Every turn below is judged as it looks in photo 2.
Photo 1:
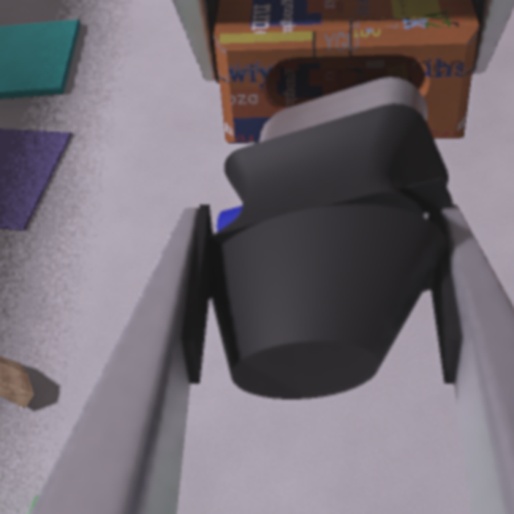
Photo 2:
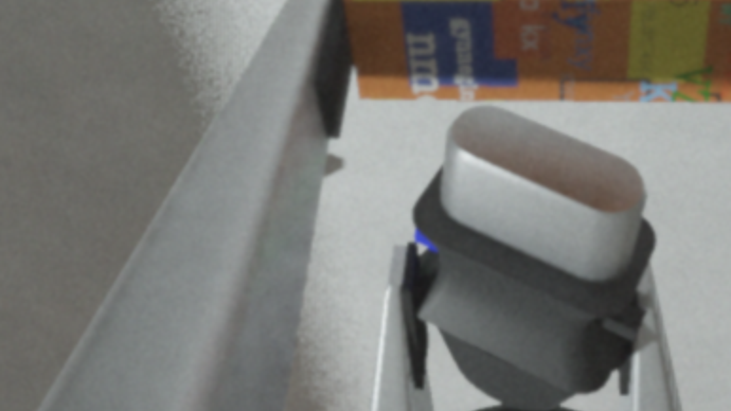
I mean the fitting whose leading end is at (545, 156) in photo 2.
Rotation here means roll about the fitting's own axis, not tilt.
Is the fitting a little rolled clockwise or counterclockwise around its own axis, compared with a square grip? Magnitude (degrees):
clockwise, 23.3°
